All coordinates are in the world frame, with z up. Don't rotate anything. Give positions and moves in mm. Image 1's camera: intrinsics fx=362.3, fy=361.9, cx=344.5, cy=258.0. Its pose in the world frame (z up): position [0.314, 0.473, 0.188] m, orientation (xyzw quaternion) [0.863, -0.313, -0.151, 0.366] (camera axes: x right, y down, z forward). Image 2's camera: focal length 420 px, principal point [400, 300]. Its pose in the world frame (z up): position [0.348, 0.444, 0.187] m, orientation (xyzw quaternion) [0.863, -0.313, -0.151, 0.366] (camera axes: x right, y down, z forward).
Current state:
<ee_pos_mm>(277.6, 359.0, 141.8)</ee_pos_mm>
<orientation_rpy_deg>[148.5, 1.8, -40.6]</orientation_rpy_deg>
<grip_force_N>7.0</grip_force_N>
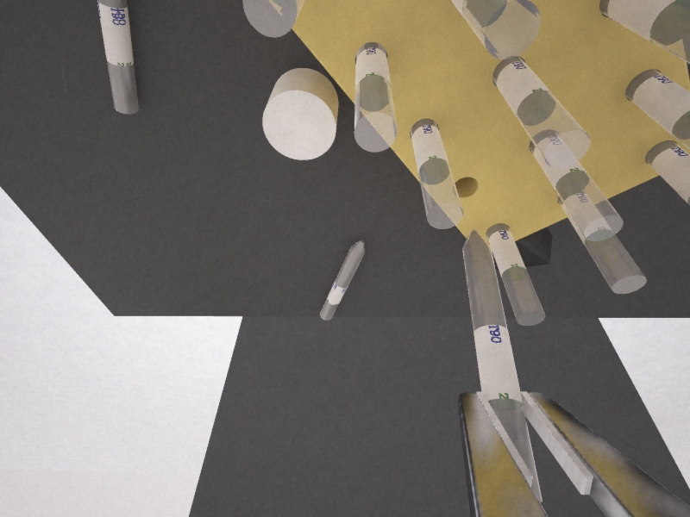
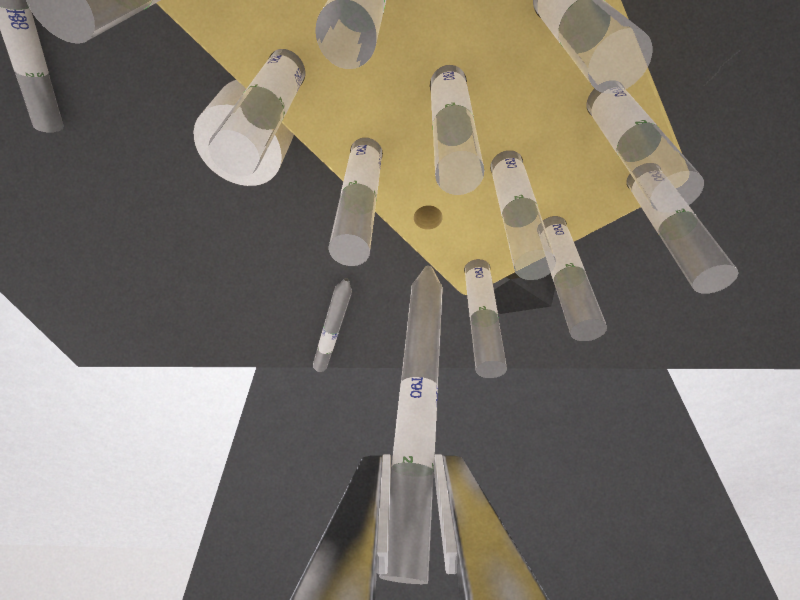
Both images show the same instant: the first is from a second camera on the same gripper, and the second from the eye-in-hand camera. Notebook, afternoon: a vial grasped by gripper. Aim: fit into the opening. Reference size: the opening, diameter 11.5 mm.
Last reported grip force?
7.0 N
